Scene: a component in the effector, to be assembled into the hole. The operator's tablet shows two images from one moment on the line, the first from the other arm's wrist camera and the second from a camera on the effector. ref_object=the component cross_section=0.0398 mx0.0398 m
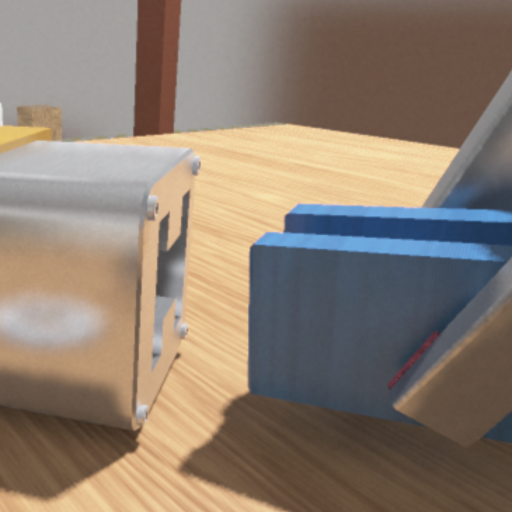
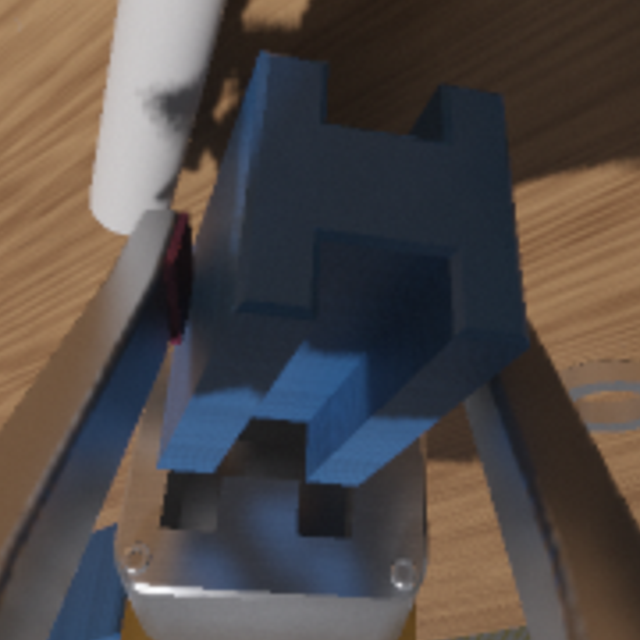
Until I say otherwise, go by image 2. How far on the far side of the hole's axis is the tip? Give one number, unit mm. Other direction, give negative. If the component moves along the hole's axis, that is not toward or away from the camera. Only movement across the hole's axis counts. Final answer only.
2
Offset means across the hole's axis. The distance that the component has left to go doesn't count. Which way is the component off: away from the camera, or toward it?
away
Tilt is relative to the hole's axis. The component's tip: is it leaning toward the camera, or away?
away
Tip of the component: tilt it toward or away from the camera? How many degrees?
Toward, 7°
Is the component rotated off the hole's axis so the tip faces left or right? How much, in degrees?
Left, 12 degrees
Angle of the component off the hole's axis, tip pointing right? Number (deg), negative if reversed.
-12
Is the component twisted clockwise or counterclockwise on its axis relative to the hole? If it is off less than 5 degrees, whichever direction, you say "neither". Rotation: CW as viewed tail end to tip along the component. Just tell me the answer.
neither
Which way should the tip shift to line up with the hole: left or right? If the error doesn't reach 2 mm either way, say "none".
none
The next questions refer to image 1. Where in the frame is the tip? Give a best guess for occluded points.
(270, 294)
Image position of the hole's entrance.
(171, 276)
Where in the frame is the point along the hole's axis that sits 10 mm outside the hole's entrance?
(207, 280)
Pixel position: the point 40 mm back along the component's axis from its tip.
(439, 312)
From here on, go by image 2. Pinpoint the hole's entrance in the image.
(265, 431)
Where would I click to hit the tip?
(266, 372)
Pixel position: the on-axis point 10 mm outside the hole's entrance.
(265, 414)
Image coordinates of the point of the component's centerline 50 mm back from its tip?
(325, 280)
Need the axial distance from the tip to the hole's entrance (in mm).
27 mm
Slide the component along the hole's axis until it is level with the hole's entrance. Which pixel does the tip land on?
(266, 422)
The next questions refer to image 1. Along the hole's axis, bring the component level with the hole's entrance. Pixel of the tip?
(171, 282)
